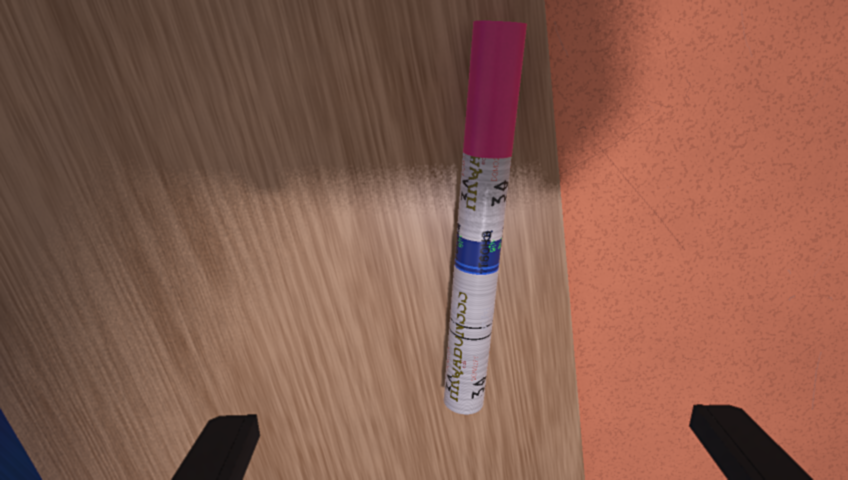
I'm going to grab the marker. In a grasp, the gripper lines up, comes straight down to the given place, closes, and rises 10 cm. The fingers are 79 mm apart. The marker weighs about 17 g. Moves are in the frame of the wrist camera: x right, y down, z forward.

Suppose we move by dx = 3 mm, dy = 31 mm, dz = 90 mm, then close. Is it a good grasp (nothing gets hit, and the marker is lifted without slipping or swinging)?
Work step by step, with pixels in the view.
Open fingertips: [349, 419] and [568, 414]
Their height above the table: 27 mm
Way in: clear.
Between the pads: nothing. They close 11 mm short of it.
Answer: No.

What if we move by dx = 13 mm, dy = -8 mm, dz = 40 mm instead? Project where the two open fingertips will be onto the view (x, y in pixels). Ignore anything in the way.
[359, 336] and [660, 330]

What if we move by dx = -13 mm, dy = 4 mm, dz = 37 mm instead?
[256, 387] and [564, 381]

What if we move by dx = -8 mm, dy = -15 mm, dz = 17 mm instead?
[245, 324] and [610, 317]

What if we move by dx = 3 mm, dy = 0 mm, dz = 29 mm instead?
[313, 379] and [641, 373]

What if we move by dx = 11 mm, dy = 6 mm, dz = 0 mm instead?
[322, 455] and [751, 445]

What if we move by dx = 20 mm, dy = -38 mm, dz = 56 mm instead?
[388, 225] and [656, 221]

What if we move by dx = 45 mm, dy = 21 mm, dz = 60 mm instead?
[474, 421] and [735, 415]
